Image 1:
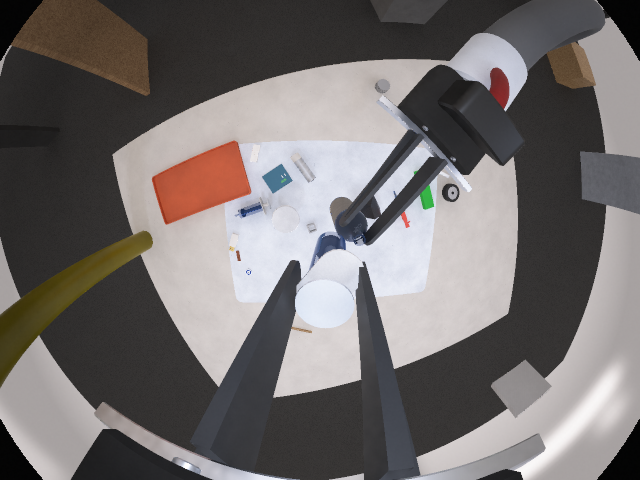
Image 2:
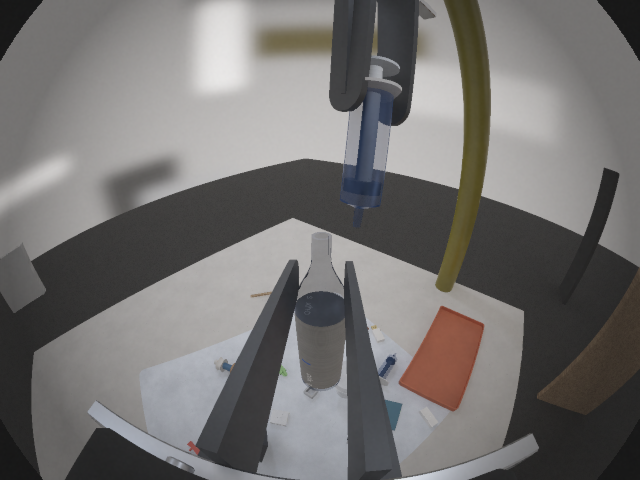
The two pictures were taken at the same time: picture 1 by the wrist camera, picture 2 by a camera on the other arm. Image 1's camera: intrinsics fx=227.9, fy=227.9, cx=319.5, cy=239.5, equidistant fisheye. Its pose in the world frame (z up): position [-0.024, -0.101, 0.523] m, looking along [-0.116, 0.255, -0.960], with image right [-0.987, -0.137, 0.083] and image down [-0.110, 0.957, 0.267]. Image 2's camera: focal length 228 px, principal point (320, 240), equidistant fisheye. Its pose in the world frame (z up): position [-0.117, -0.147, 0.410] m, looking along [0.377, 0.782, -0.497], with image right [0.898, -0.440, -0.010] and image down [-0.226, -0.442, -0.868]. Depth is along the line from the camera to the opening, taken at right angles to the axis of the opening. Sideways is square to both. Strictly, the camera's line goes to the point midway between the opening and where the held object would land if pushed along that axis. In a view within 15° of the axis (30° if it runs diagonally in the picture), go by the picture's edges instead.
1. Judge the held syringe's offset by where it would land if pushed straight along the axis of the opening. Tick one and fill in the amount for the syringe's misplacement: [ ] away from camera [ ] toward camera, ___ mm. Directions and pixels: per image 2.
Away from camera, 13 mm

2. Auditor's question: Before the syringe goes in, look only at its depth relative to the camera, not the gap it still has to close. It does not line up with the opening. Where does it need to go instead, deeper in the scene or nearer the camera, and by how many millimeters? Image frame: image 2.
Nearer the camera, 13 mm

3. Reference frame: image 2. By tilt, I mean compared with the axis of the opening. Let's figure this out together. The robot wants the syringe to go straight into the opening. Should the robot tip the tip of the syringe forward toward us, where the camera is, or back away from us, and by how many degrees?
Back away from us, 4 degrees.

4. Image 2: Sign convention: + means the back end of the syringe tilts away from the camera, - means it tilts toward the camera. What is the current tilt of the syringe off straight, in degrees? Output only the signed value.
+4

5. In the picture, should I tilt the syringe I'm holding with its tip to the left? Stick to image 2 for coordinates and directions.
No

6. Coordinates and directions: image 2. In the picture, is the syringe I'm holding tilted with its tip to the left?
Yes
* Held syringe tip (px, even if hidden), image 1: (331, 239)
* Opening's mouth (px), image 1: (359, 240)
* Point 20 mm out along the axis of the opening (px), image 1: (365, 249)
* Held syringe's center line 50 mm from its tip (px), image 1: (328, 268)
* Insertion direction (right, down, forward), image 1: [-0.03, -0.33, 0.94]
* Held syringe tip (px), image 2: (356, 226)
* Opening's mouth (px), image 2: (321, 235)
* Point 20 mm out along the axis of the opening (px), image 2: (321, 195)
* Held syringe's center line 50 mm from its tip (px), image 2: (368, 131)
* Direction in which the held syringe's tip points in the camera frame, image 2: [-0.09, 0.93, 0.36]
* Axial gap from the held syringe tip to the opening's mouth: 0 mm
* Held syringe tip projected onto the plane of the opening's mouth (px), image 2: (356, 227)
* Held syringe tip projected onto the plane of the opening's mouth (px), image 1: (331, 239)
